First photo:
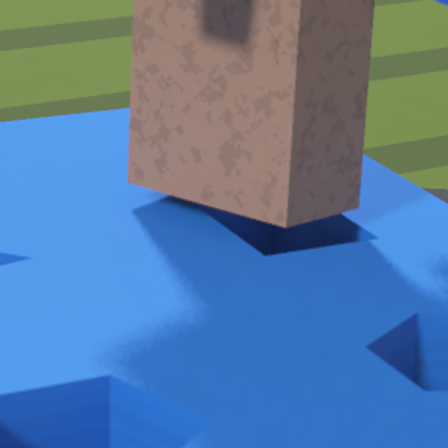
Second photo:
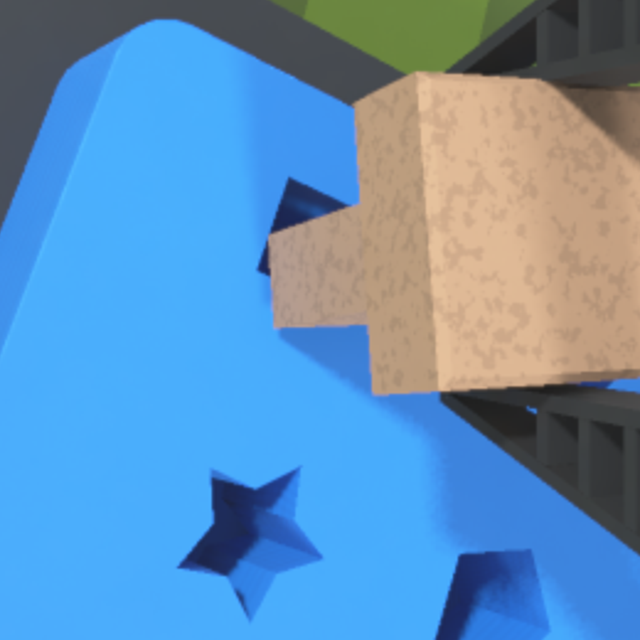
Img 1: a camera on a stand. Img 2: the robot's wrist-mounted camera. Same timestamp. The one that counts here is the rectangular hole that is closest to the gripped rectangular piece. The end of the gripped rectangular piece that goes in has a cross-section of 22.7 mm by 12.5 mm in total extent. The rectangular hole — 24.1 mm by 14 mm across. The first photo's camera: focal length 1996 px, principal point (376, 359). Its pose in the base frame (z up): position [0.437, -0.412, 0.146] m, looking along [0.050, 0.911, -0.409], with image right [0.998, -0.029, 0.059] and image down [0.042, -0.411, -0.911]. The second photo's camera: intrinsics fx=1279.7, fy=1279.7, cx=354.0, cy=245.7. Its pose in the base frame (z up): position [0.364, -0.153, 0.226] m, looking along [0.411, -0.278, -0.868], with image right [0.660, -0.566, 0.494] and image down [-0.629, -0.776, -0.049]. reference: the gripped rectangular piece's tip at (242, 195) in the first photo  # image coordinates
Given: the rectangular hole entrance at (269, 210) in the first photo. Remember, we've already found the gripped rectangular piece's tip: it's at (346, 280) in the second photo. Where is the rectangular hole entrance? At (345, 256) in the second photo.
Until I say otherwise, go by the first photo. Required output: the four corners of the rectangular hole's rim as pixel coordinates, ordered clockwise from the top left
(166, 184), (274, 169), (379, 238), (265, 256)
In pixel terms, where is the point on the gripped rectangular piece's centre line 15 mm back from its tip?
(249, 59)
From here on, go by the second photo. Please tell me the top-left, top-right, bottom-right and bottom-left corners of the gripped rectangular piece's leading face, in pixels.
(268, 235), (414, 235), (420, 322), (273, 328)
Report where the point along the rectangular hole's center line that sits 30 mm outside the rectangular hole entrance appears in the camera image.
(467, 245)
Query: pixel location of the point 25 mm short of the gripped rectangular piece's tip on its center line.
(439, 258)
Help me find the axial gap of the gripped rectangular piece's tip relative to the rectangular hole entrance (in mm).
2
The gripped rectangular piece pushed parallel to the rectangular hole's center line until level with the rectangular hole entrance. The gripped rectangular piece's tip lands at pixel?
(338, 280)
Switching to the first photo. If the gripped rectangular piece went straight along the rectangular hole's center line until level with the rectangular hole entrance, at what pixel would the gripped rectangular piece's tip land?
(241, 215)
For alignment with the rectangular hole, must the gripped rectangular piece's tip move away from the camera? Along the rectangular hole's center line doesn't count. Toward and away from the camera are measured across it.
yes
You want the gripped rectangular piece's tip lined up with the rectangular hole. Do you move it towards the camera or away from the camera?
away
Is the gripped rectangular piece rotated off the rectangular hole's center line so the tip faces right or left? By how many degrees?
1 degree left
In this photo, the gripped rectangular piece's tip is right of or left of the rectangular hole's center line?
left
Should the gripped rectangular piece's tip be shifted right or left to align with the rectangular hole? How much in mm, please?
3 mm right
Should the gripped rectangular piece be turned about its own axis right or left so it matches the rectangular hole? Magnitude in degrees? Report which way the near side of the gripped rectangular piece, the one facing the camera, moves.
22 degrees left
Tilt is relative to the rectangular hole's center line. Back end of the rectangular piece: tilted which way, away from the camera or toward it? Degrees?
Away from the camera, 5°
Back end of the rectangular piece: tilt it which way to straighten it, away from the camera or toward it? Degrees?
Toward the camera, 5°
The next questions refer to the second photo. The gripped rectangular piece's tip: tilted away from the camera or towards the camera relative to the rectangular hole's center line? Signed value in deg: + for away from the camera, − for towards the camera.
+2
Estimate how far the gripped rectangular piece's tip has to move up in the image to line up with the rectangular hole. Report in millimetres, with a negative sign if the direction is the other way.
+3
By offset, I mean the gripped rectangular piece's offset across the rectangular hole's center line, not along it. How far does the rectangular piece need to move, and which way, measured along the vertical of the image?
3 mm toward the top
